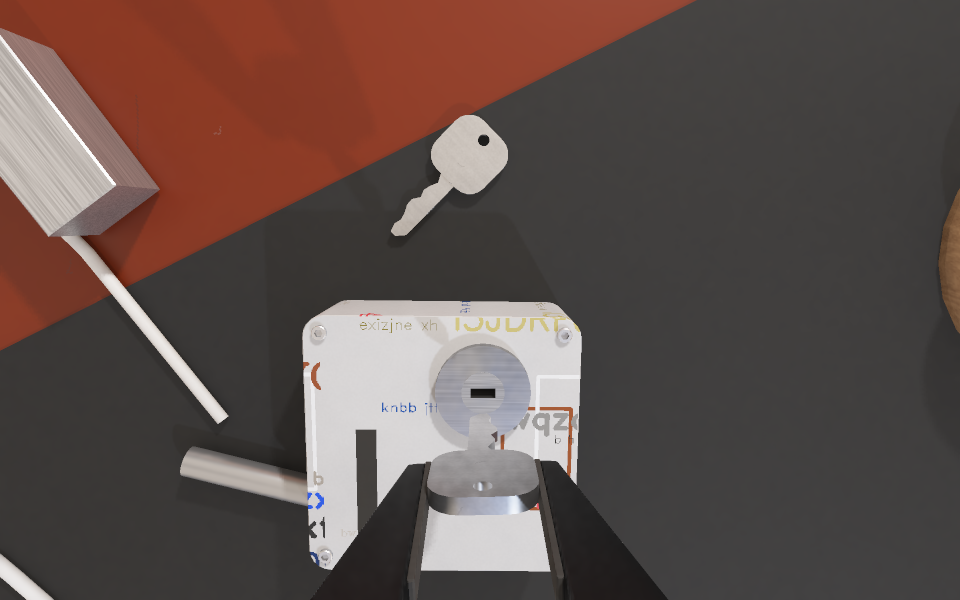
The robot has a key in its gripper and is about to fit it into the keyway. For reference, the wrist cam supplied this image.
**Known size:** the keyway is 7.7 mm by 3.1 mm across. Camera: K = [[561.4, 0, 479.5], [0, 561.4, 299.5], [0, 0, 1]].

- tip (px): (483, 418)
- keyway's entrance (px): (482, 393)
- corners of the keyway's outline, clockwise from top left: (470, 388), (495, 388), (495, 398), (470, 397)
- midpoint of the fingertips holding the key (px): (482, 470)
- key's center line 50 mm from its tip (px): (483, 505)
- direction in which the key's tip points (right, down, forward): [0.01, -0.13, 0.99]
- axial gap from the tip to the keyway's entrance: 15.0 mm
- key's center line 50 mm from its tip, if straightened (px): (486, 508)
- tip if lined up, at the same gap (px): (483, 409)
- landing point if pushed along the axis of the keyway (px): (482, 401)

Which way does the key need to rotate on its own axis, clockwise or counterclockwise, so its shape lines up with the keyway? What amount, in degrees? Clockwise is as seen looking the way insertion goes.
clockwise, 2°

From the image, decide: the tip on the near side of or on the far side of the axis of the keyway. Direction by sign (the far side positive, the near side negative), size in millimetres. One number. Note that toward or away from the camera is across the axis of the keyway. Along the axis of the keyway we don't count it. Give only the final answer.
2.7

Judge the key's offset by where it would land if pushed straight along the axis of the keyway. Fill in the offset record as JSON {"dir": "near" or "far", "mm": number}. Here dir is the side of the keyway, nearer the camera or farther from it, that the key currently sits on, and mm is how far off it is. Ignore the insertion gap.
{"dir": "far", "mm": 2.7}
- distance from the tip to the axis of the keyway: 2.7 mm
